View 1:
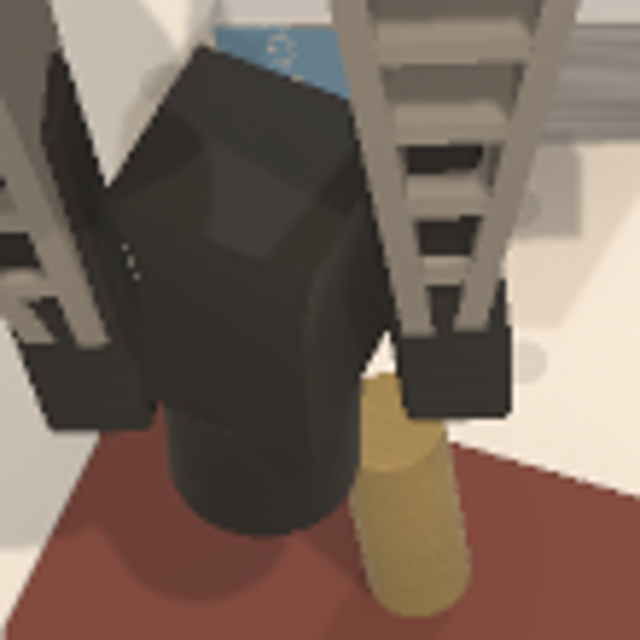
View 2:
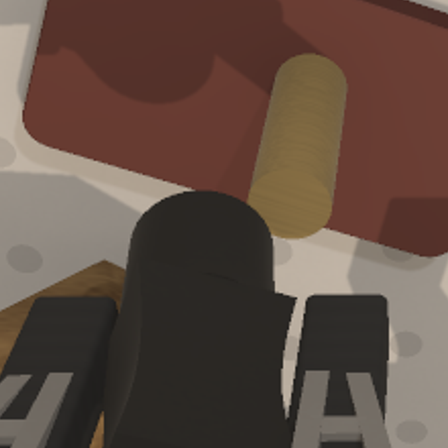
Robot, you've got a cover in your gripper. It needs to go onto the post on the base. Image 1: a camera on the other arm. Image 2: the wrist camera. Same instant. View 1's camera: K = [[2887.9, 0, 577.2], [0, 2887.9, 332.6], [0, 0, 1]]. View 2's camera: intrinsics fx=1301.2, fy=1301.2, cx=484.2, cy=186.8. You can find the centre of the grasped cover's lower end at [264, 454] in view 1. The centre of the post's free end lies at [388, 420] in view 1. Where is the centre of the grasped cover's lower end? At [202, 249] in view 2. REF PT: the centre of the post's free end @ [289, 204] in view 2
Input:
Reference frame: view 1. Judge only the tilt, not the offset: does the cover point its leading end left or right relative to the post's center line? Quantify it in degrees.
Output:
Left, 7 degrees
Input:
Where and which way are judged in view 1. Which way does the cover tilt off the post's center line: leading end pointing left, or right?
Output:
Left
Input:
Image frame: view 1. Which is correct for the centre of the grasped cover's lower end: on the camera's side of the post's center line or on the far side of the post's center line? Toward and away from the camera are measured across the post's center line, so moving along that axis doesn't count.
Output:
Camera's side
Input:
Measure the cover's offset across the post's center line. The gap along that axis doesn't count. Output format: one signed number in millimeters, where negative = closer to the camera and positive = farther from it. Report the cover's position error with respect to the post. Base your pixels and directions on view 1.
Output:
-1.7
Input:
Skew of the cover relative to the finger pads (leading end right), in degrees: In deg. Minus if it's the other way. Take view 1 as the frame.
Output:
-7
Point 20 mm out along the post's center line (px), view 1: [361, 292]
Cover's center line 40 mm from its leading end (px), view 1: [254, 164]
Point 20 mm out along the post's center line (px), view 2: [269, 317]
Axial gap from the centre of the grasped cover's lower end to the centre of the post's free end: 2.4 mm
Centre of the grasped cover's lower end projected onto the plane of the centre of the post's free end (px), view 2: [205, 236]
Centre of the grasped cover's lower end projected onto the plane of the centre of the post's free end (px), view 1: [268, 469]
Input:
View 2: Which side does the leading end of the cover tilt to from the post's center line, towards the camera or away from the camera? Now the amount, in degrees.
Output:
Away, 3 degrees
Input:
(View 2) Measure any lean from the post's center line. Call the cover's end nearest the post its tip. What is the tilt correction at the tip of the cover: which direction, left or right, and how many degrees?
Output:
Right, 6°
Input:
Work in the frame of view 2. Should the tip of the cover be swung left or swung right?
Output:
It should be swung right.
